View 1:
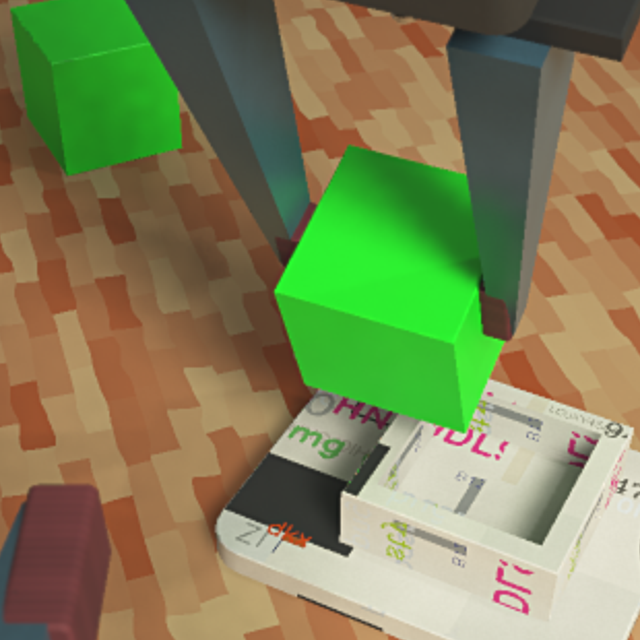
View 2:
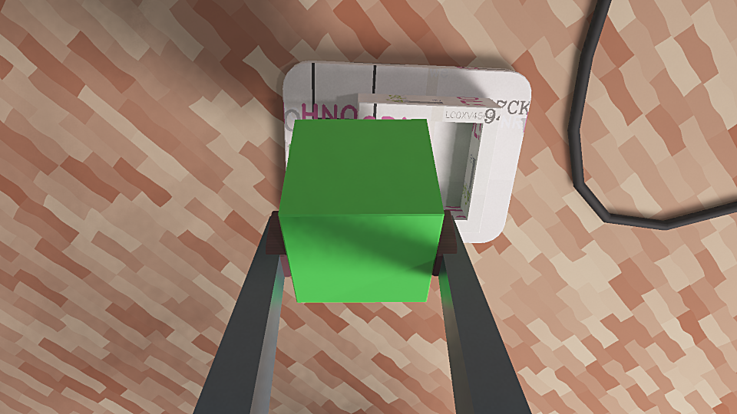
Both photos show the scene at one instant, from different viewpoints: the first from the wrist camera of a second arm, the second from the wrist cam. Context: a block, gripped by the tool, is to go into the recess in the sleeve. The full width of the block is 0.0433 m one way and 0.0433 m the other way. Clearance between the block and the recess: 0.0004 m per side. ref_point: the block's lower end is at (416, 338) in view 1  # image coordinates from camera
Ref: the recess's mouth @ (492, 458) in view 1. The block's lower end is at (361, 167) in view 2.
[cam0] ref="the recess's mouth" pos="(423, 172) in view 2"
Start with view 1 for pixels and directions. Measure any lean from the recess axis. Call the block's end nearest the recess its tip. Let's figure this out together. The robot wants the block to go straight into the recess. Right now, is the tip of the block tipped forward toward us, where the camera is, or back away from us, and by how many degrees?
Back away from us, 20 degrees.

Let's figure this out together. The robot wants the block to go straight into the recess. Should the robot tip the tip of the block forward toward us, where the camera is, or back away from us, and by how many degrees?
Forward toward us, 20 degrees.

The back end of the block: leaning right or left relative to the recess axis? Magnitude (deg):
left, 7 degrees

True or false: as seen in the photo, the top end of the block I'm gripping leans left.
True

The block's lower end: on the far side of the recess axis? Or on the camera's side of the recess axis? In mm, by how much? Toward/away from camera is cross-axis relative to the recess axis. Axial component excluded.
far side, 17.9 mm

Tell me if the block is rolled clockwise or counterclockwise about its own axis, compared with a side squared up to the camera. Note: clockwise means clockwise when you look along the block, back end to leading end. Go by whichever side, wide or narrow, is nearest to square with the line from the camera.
clockwise

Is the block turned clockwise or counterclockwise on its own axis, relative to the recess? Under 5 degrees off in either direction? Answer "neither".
neither

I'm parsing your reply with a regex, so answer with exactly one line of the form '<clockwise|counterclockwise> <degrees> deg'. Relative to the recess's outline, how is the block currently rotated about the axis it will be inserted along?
counterclockwise 3 deg

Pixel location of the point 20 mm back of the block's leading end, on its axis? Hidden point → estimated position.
(408, 295)

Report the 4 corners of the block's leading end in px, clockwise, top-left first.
(371, 251), (523, 293), (464, 432), (307, 384)

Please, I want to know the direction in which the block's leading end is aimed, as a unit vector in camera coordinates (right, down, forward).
[0.11, 0.44, 0.89]

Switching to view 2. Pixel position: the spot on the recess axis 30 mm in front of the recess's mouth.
(435, 202)

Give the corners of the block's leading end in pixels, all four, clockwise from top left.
(296, 119), (425, 119), (414, 207), (308, 207)

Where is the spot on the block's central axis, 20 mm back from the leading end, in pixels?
(361, 207)

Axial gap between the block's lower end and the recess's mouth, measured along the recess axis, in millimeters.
22.1 mm

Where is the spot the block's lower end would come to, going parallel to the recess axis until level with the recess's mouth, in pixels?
(360, 149)

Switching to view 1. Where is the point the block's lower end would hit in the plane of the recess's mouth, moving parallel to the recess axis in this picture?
(411, 403)
